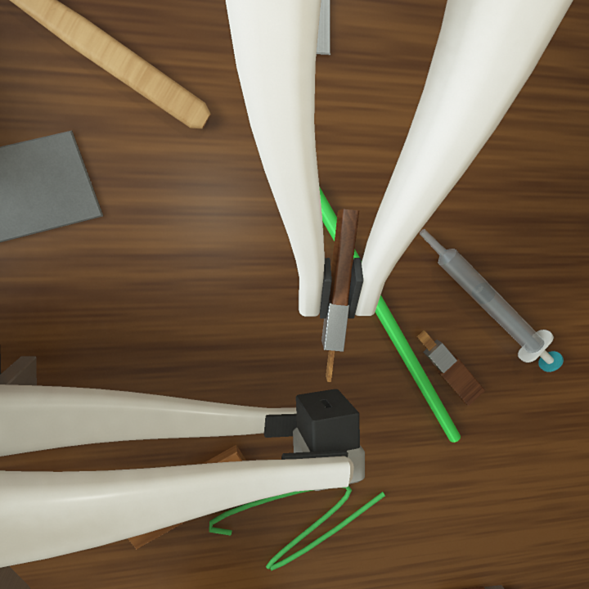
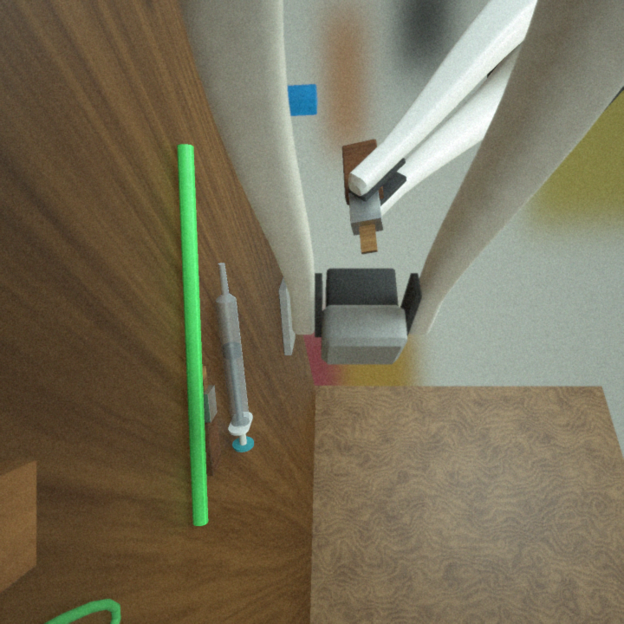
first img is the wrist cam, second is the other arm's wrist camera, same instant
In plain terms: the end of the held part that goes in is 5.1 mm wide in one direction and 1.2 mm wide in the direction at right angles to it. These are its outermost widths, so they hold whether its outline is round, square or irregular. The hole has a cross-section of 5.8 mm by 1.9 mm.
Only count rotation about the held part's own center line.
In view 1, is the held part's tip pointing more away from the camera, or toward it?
away
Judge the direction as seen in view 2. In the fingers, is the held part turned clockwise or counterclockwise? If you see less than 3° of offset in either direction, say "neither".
neither
